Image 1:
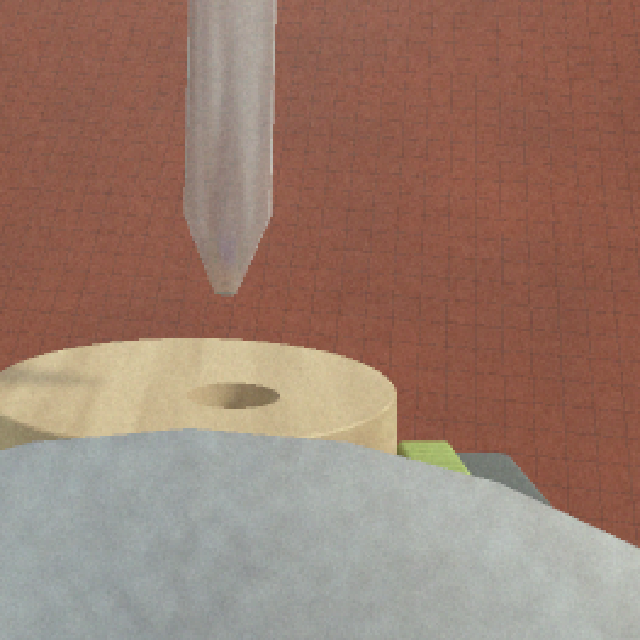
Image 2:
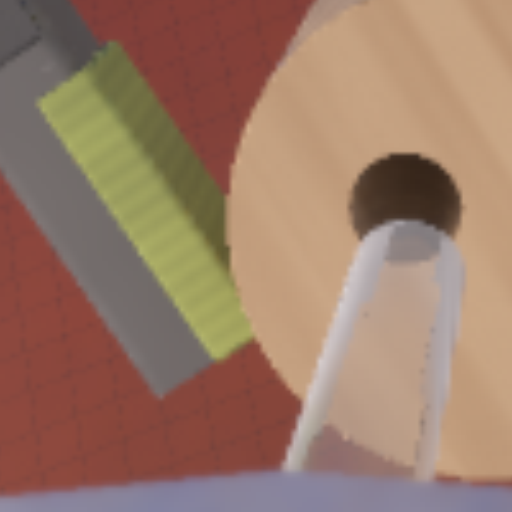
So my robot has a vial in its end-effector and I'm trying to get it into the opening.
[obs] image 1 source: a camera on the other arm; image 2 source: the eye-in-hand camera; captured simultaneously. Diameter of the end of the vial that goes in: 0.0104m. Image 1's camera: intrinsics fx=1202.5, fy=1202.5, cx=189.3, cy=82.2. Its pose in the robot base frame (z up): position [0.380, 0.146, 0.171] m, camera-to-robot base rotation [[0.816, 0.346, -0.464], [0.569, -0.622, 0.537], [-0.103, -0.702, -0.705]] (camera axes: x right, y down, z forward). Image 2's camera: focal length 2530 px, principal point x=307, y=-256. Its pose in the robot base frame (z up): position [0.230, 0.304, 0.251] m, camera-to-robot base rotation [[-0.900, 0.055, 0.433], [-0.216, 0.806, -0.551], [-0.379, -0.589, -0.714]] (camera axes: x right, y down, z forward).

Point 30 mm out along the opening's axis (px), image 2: x=386, y=293
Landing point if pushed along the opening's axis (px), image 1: x=225, y=391
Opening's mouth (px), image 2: x=405, y=208
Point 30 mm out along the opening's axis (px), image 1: x=233, y=142
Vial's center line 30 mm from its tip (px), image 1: x=231, y=42

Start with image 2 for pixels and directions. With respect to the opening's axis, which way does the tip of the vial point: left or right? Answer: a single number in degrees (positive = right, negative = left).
+1
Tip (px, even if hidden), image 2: x=415, y=248
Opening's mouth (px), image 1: x=233, y=395
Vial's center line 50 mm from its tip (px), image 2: x=368, y=435
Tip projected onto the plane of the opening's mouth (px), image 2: x=421, y=217
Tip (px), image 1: x=225, y=293

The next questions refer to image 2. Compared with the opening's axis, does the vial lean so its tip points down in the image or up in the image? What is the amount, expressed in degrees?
Up, 1 degree

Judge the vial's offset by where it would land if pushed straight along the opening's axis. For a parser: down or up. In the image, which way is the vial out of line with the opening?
down

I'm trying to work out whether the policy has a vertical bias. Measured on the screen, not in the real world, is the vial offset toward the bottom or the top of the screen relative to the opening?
Bottom
